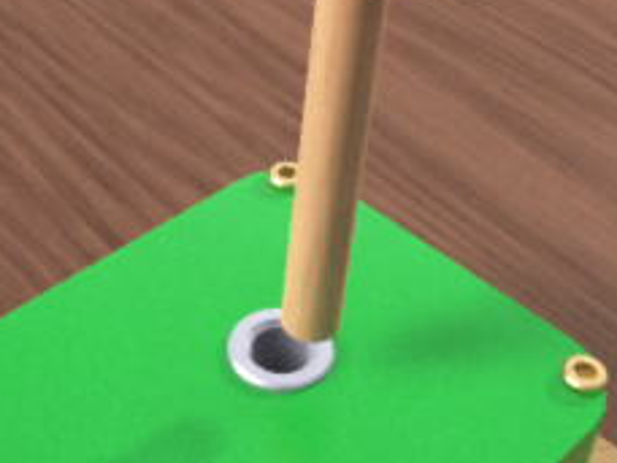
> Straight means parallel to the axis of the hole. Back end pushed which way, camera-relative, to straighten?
Away from the camera.
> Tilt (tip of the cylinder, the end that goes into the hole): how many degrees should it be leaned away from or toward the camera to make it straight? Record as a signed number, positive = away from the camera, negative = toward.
-2°
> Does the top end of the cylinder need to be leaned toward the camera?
No
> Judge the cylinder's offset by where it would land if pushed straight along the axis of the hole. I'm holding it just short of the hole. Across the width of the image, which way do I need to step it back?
To the left.
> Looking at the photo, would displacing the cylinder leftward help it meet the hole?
Yes
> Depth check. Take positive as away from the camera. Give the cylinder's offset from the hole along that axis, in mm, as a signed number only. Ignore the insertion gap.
-3
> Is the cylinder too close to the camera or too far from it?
Too close
